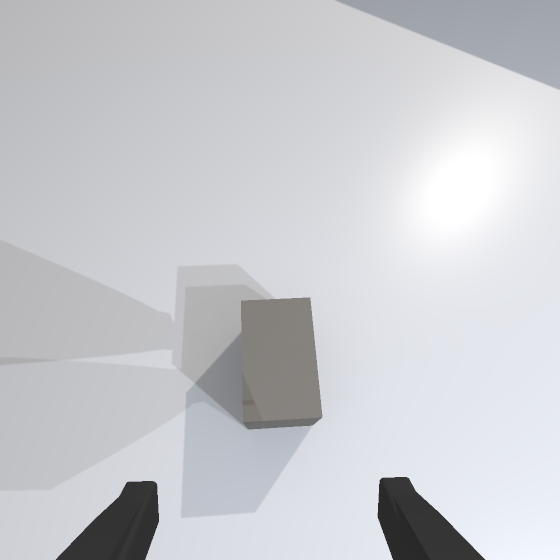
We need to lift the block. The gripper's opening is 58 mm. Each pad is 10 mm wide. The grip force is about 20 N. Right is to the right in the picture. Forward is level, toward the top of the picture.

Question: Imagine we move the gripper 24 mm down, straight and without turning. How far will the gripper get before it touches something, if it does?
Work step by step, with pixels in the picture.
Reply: Path of the gripper's tip: (269, 499) to (269, 493)
Height above the table: 82 mm to 58 mm
Nothing is in the way.
Answer: All the way

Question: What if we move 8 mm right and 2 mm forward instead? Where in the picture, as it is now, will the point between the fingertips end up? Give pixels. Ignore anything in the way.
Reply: (298, 490)

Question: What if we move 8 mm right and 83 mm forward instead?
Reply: (295, 232)

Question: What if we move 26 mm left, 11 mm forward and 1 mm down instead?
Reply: (176, 454)

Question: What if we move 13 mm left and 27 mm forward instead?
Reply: (226, 394)

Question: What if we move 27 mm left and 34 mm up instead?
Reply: (123, 516)

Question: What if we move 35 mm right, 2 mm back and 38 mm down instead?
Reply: (368, 496)

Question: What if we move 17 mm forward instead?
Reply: (269, 431)
